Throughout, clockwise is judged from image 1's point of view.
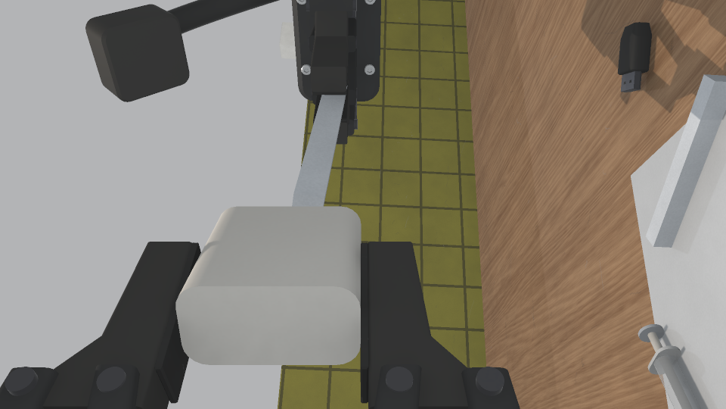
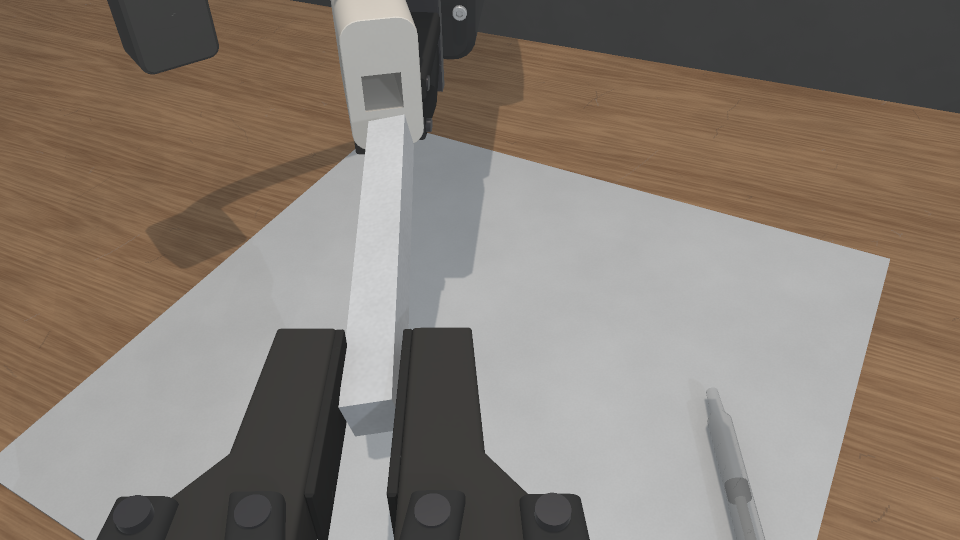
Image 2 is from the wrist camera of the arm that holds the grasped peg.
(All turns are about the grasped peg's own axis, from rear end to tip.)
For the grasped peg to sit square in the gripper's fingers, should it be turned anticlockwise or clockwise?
anticlockwise
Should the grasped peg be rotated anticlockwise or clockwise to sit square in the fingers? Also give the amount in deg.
10° anticlockwise
